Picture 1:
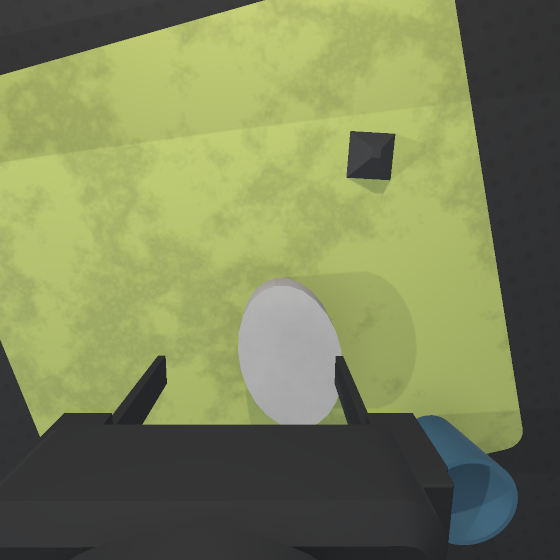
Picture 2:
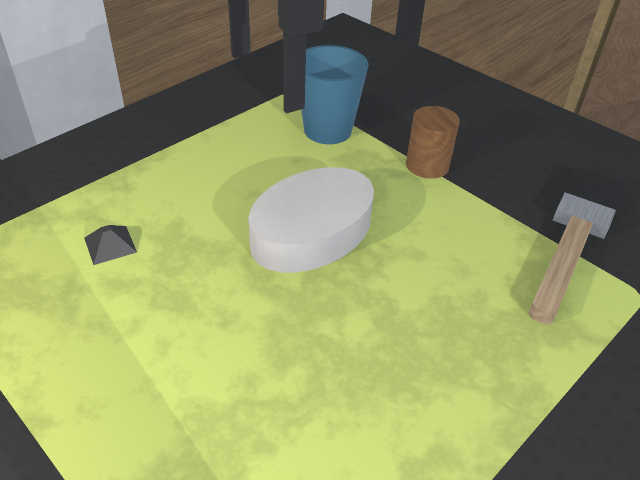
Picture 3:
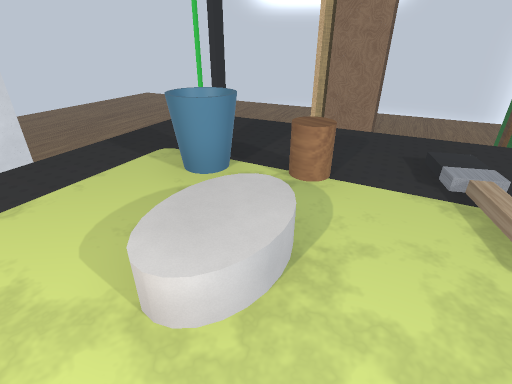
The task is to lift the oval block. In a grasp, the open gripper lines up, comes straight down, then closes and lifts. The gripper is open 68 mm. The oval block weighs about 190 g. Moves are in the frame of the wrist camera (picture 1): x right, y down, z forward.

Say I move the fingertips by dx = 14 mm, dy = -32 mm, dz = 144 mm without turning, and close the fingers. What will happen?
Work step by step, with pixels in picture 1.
Open fingertips: (237, 285) and (326, 285)
Their height above the table: 13 mm
Way in: clear.
The fingers overlap it by 17 mm from their tips.
They meet a corner or a slope.
That's too steep for friction to hold.
Answer: It slips out as the fingers close.

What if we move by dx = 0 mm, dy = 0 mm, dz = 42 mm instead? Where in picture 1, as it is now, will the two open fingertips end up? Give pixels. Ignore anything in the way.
(189, 350) and (323, 351)

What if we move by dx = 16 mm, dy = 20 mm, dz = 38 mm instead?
(219, 392) and (356, 392)
